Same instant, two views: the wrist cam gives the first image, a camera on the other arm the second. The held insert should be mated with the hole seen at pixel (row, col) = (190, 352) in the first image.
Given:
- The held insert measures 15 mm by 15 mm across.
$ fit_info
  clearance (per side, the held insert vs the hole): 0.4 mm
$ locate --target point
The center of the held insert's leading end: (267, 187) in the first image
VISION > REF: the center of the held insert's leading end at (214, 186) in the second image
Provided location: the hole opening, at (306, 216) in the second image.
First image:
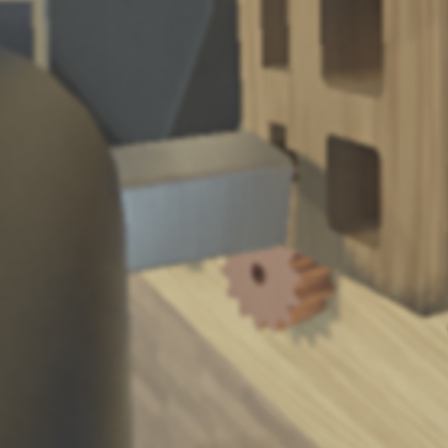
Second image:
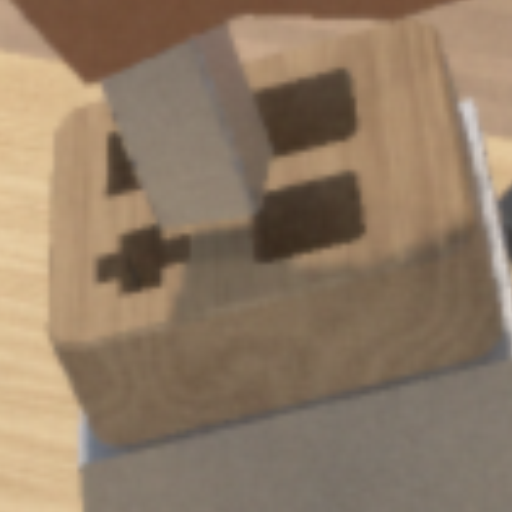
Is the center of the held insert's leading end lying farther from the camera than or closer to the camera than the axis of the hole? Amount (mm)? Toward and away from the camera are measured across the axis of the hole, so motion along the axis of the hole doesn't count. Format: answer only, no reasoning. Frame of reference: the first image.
farther, 10.1 mm
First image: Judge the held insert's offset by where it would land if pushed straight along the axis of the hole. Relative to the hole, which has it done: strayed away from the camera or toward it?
away
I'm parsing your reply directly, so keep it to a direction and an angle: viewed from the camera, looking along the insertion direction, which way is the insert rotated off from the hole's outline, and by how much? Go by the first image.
clockwise 10°
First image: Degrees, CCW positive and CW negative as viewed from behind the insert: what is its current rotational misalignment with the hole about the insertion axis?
-10°
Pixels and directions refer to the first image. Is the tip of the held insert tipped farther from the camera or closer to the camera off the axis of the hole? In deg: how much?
0 deg
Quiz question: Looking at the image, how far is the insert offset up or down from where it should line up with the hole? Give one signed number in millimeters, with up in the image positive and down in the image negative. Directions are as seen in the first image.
+2.5 mm
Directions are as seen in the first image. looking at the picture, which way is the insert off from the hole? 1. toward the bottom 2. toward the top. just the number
2
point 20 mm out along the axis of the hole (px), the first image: (237, 209)
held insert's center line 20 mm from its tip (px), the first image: (151, 205)
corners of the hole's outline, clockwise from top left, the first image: (325, 131), (381, 148), (380, 253), (326, 227)
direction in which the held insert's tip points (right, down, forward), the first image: [0.94, -0.12, 0.31]
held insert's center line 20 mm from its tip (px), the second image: (170, 71)
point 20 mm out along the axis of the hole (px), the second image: (266, 105)
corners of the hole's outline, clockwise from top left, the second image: (249, 196), (357, 168), (366, 238), (254, 267)
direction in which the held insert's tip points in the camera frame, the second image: [0.27, 0.74, 0.61]
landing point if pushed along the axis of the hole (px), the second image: (234, 237)
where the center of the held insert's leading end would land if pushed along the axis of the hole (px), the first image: (318, 179)
